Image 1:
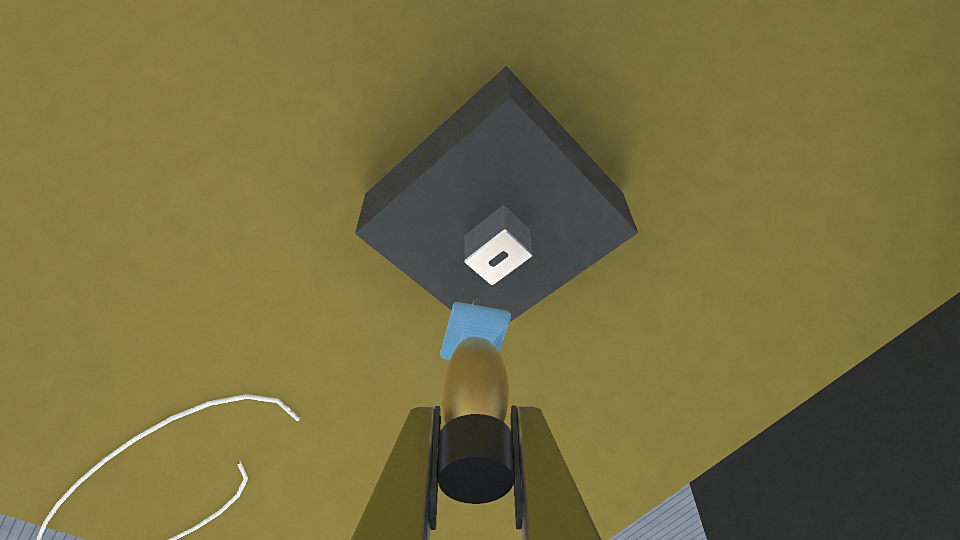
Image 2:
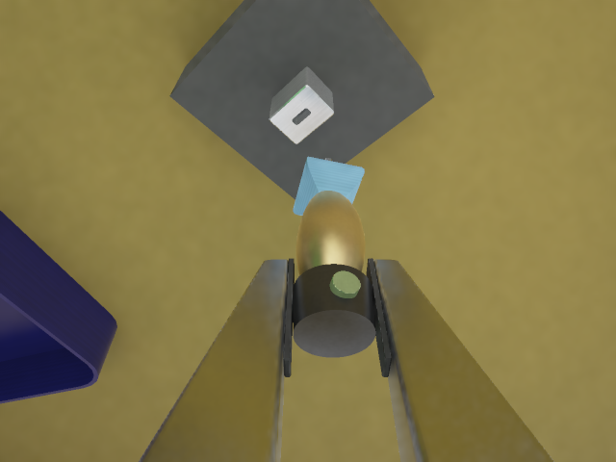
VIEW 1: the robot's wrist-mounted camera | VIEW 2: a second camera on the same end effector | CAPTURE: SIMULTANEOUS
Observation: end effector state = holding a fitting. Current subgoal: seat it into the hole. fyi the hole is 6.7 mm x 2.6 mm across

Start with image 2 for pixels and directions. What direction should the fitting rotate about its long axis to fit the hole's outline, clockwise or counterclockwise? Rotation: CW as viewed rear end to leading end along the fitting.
Clockwise
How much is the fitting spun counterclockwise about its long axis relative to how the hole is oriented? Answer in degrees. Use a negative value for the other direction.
+34
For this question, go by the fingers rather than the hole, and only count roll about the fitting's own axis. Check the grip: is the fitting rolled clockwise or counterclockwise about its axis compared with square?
Clockwise
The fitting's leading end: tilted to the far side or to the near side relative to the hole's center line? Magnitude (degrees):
0 deg
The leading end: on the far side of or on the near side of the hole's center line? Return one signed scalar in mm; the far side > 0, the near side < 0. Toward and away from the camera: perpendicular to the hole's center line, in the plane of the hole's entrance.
+2
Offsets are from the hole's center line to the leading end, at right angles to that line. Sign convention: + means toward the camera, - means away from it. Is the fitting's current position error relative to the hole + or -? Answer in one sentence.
The error is -.
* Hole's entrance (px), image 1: (498, 259)
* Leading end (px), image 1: (474, 306)
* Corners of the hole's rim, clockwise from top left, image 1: (487, 262), (503, 250), (509, 255), (493, 267)
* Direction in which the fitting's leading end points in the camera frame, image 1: [-0.01, -0.59, 0.81]
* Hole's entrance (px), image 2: (301, 116)
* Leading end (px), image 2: (326, 166)
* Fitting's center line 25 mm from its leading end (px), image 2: (329, 226)
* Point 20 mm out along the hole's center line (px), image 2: (300, 150)
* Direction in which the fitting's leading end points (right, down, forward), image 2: [0.00, -0.68, 0.74]
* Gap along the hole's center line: 25 mm
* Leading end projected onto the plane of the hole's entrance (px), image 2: (324, 122)
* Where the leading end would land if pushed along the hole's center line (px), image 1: (474, 253)
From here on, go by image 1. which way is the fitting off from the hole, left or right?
left
